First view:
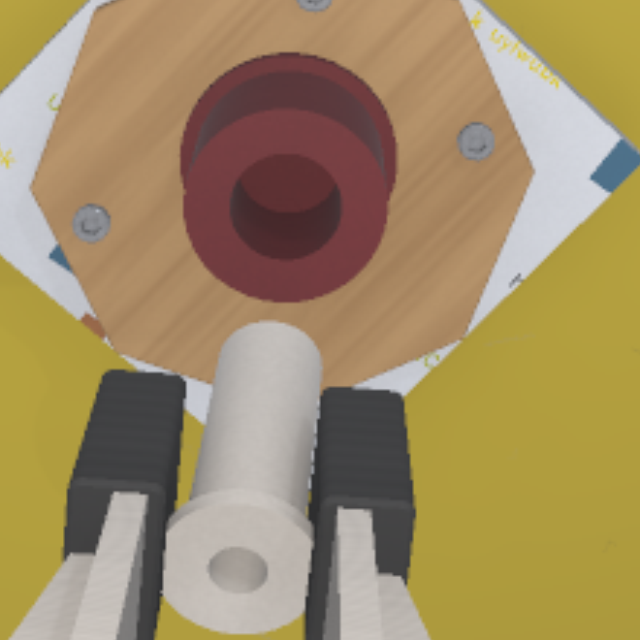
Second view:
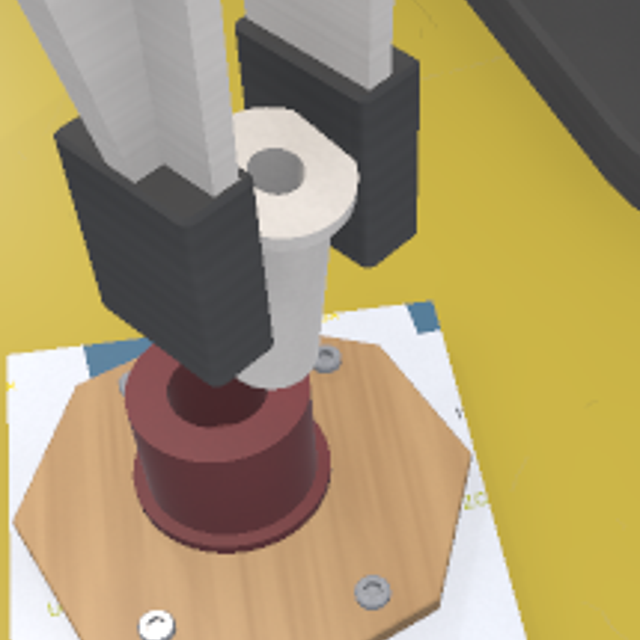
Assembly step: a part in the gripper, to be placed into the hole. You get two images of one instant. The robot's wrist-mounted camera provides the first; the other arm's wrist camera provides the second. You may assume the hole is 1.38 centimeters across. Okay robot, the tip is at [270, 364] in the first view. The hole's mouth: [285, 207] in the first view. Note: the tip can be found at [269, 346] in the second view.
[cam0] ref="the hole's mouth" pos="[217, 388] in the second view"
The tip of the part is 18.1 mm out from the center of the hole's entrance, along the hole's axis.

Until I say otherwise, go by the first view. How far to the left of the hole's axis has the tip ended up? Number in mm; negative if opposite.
0.5
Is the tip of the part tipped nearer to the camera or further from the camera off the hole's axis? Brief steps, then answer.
If it were straight, the part would be seen about 26° from end-on
It's seen about 37° from end-on
Its tail end leans 37 - 26 = 11° further from the camera, so its tip points nearer to the camera
Final answer: nearer
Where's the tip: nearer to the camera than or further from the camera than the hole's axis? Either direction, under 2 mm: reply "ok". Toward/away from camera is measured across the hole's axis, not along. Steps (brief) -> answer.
The first view: tip at [270, 364], hole at [285, 207]
The second view: tip at [269, 346], hole at [217, 388]
Let g be the gap along the axis, d the offset away from the first view's camera, and s the offset to the right in the first view
s ≈ -0.5 mm
In the first view it looks 17.7 mm out along the axis: 0.34 g + 0.94 d = 17.7
In the second view it looks 3.9 mm out along the axis: 0.64 g - 0.61 d + 0.46 s = 3.9
Solving: g = 18.1 mm, d = 12.3 mm
Final answer: further
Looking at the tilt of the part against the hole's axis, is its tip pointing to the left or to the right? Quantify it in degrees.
3 deg right
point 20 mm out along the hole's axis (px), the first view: [281, 269]
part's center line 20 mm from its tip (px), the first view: [251, 484]
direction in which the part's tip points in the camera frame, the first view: [0.01, -0.39, 0.92]
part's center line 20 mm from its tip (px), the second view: [273, 246]
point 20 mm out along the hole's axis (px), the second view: [198, 284]
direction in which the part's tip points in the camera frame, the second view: [-0.15, 0.41, 0.90]
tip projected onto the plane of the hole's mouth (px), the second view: [281, 437]
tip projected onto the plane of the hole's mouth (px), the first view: [275, 300]
